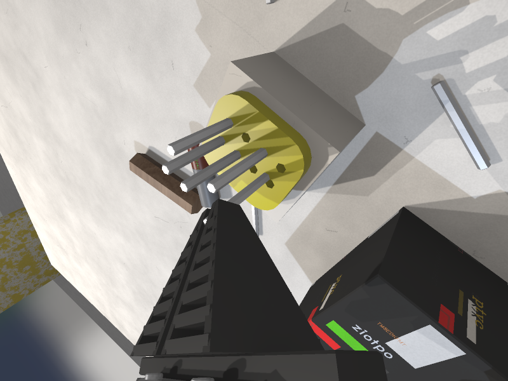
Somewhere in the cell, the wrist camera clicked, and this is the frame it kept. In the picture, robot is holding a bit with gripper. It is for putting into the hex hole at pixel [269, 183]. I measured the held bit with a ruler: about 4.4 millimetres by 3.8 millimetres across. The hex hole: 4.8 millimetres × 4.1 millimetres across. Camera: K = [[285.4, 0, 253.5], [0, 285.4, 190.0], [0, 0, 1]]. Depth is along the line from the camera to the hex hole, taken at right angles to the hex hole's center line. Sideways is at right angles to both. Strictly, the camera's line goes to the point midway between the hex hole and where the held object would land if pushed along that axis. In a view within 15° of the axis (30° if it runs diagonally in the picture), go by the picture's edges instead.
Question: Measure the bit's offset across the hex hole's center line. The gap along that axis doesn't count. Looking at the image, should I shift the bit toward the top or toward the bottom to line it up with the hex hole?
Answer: Shift it toward the bottom of the image.
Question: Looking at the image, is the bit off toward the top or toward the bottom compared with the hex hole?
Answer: It's off toward the top of the image.
